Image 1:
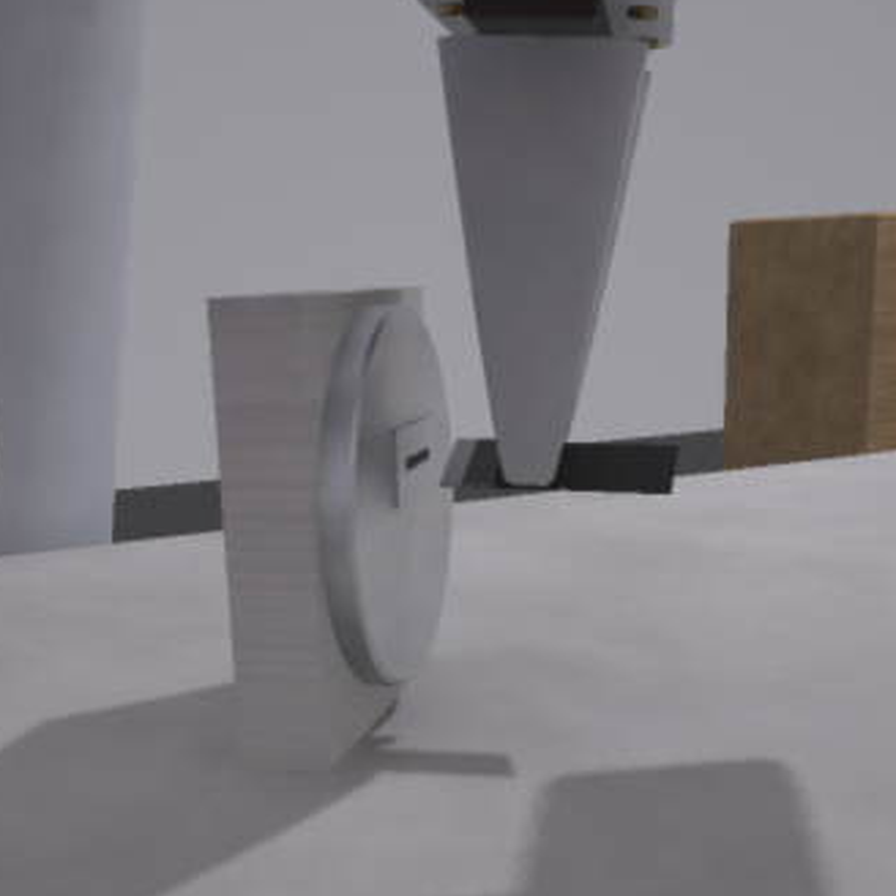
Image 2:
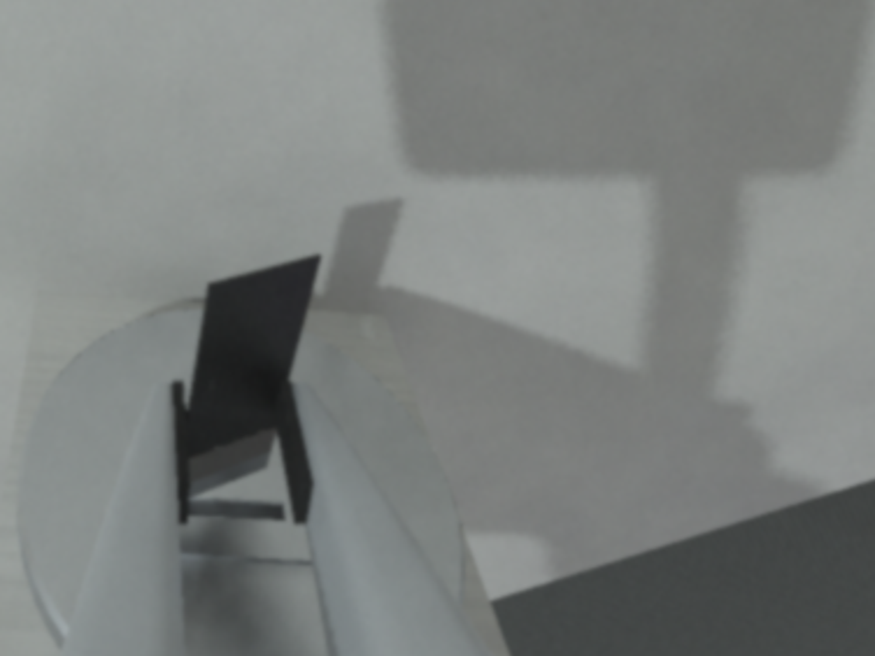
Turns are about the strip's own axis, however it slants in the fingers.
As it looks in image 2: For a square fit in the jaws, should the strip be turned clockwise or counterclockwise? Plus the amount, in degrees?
clockwise, 23.9°
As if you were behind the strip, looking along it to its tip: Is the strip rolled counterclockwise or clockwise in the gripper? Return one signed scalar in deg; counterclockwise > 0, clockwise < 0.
23.9
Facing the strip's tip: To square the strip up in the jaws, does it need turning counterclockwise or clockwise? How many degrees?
counterclockwise, 23.9°
